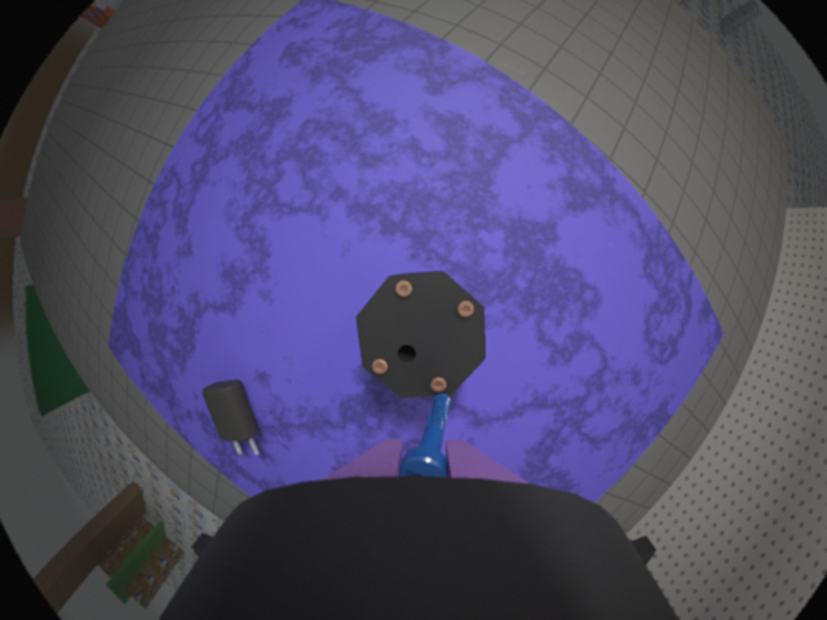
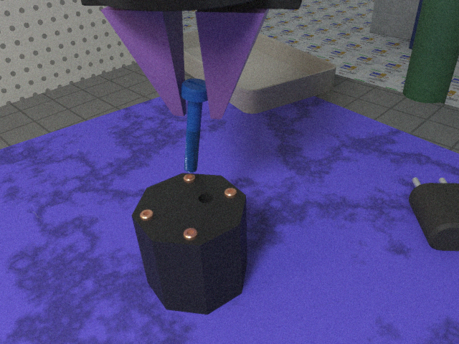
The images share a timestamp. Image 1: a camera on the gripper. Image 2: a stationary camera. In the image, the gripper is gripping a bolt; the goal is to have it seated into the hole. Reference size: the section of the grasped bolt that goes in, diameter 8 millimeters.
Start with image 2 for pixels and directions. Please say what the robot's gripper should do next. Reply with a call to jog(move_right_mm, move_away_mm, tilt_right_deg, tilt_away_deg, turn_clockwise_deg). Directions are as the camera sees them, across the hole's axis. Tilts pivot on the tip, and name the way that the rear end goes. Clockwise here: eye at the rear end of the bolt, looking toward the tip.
jog(7.0, -27.1, -8, 3, 0)
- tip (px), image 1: (442, 400)
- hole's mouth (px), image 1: (406, 353)
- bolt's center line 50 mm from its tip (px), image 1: (424, 467)
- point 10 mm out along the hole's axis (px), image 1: (405, 360)
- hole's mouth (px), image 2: (206, 198)
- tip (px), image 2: (190, 169)
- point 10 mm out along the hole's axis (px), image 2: (204, 183)
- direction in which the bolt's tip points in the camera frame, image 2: [-0.12, 0.79, 0.60]
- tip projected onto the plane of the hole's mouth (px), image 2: (190, 171)
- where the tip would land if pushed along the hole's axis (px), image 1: (442, 399)

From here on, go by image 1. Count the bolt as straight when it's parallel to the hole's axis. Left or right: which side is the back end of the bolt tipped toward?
Left

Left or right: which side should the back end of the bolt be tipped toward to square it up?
Right
